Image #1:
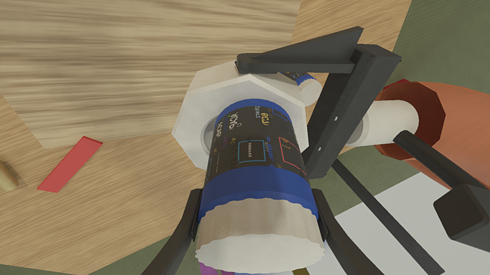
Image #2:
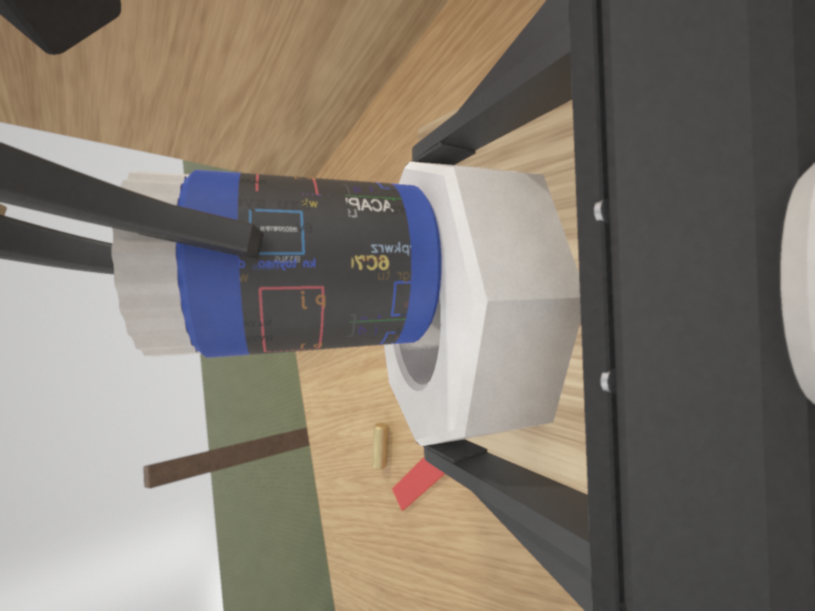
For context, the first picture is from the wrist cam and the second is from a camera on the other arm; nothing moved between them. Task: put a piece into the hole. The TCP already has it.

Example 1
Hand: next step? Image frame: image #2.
Shift the piece 0.0153 m toward the bottom of the picture and 0.0072 m to the far side. Then push it straight in.
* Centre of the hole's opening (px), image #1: (240, 143)
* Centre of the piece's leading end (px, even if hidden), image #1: (253, 130)
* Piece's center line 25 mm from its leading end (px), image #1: (254, 157)
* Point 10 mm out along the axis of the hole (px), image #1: (239, 153)
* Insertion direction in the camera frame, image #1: [0.02, -0.68, 0.73]
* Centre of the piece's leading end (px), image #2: (412, 265)
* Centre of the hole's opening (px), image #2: (409, 308)
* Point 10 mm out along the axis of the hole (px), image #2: (382, 310)
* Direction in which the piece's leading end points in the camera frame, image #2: [0.95, -0.04, 0.32]
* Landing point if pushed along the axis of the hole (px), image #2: (414, 265)
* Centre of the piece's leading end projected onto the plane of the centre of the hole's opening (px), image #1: (253, 129)
